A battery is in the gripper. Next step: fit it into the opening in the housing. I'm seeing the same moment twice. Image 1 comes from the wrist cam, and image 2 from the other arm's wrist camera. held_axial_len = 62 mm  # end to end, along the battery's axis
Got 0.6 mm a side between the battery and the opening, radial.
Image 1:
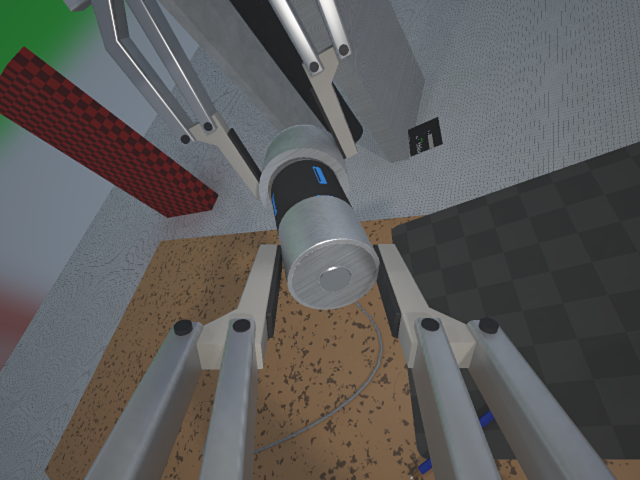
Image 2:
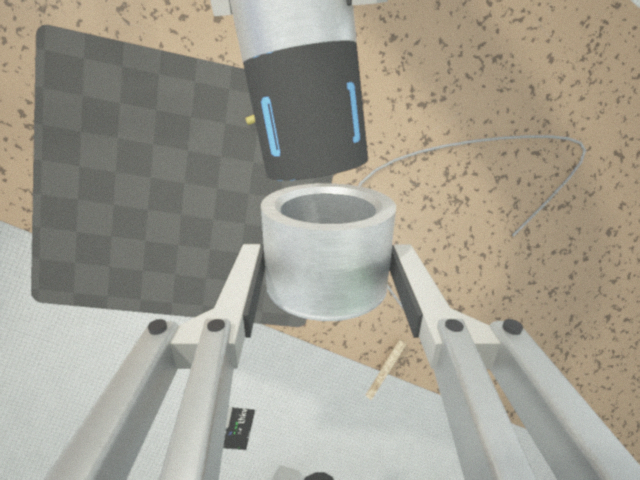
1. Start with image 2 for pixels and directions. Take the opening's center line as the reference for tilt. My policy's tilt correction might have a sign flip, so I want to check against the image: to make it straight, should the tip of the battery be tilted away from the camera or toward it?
The tip should be tilted away from the camera.
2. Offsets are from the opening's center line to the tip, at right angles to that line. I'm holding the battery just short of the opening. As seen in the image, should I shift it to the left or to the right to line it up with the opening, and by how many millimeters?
To the right, 3.9 mm
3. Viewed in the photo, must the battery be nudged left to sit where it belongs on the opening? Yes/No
No
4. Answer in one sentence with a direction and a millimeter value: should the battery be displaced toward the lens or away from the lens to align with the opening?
It should be displaced 6.8 mm away from the lens.
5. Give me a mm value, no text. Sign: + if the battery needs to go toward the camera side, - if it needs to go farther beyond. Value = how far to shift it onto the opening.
-6.8
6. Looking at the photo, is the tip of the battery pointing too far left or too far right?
It's pointing too far right.
